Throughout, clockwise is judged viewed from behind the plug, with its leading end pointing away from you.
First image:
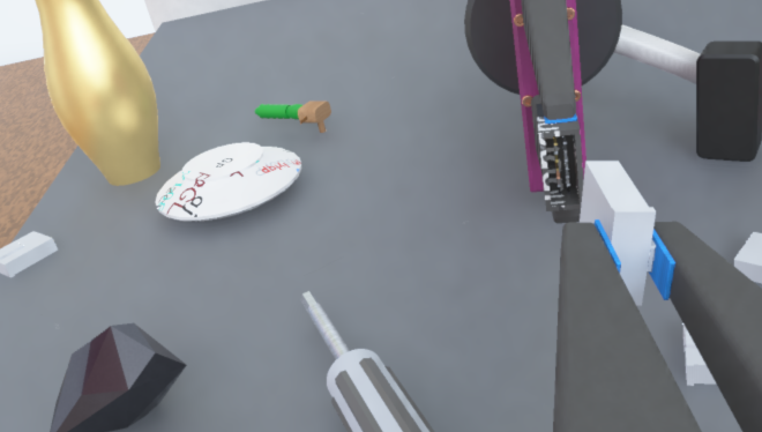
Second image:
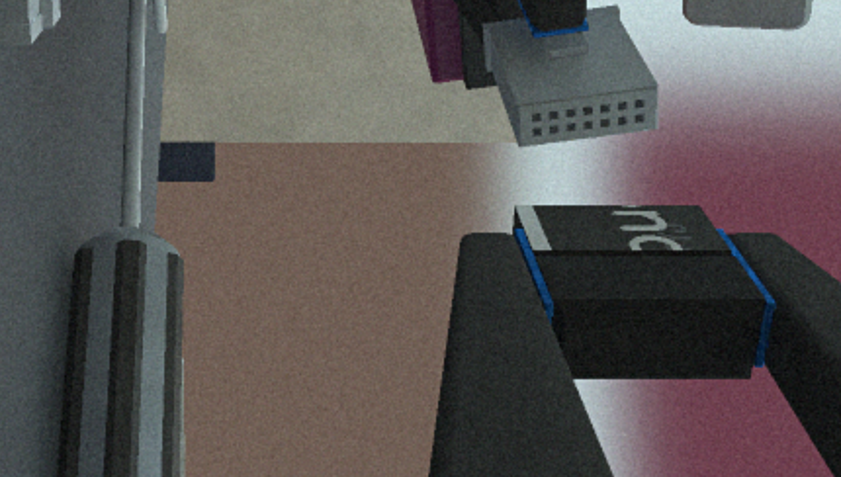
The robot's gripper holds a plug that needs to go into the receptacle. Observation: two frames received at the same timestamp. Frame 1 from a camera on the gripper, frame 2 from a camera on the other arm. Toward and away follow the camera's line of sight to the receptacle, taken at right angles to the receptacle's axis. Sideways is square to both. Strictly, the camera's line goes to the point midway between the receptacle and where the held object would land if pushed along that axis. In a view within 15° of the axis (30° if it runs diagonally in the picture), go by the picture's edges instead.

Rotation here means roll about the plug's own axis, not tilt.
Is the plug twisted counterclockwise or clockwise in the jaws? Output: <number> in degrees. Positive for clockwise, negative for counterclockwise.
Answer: 0
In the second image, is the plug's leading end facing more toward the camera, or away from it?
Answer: Toward
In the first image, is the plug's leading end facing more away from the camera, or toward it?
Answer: Away
